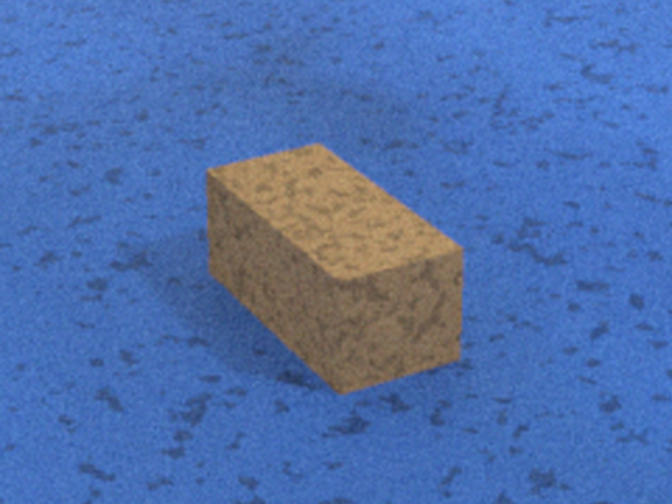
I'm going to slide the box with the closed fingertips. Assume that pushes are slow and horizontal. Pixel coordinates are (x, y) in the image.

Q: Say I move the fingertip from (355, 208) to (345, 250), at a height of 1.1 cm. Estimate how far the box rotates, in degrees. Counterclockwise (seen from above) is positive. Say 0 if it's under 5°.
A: 14
